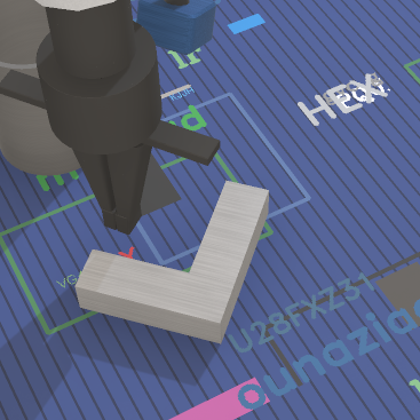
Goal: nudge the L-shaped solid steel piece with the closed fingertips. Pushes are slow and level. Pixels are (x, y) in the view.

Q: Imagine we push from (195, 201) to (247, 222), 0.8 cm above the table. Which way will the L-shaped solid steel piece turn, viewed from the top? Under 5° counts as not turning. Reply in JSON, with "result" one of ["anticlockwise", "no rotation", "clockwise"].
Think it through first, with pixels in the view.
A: In the view, it goes mostly right.
The center of mass is at (190, 270).
The push's line passes above the center of mass.
Pushing right, above the center of mass, turns it clockwise.
Answer: {"result": "clockwise"}
